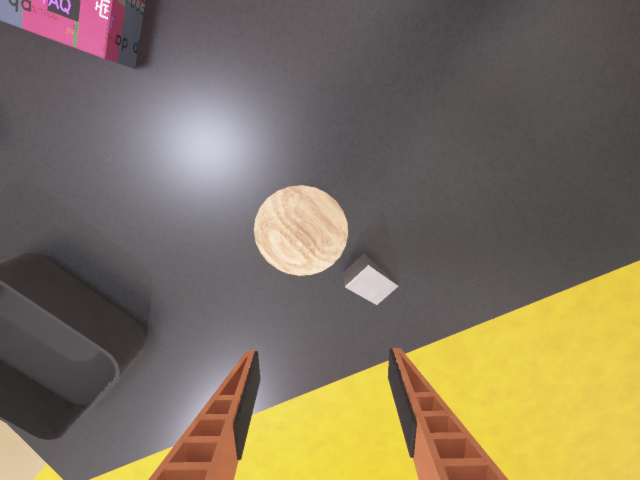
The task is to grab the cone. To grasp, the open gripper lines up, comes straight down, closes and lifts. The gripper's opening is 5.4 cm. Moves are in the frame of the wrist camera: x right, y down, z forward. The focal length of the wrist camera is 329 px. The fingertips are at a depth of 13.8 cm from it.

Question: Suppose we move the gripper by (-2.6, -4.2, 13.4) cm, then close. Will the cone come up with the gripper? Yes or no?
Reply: No

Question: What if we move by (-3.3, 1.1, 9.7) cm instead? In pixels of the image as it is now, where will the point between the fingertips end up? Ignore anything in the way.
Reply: (275, 328)

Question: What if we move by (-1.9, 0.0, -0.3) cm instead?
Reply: (278, 366)
